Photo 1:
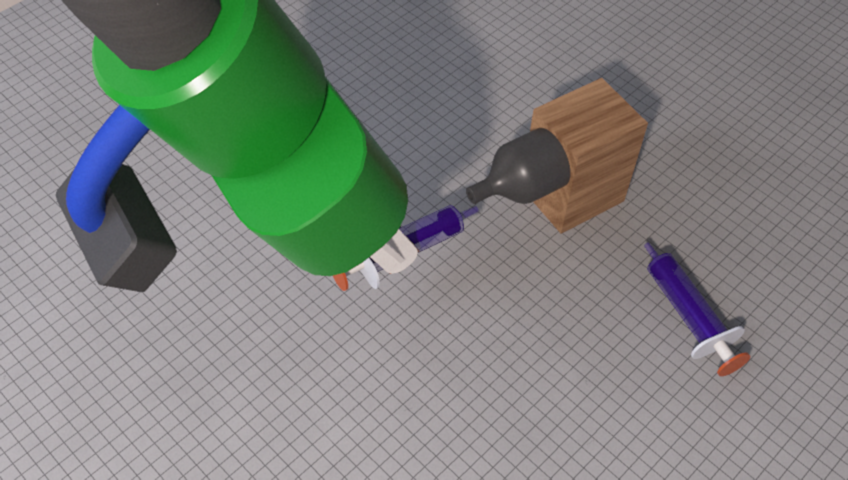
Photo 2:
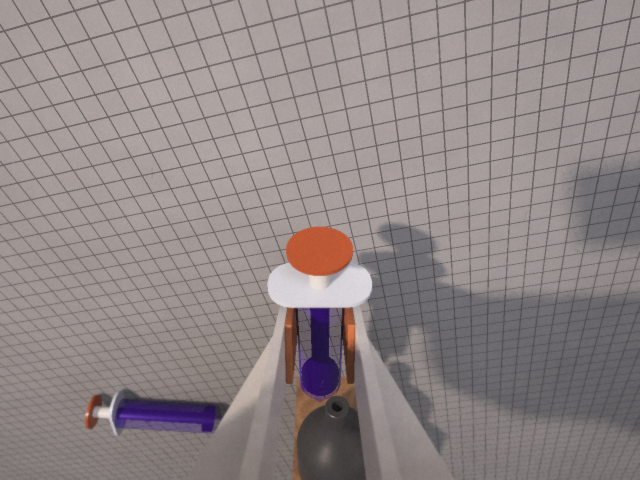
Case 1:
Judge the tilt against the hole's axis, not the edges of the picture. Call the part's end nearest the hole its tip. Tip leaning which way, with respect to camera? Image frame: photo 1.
Away from the camera.
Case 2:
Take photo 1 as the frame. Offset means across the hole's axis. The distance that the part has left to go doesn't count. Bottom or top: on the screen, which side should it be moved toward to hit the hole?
top
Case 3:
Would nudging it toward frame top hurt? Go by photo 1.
No
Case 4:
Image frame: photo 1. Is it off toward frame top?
No
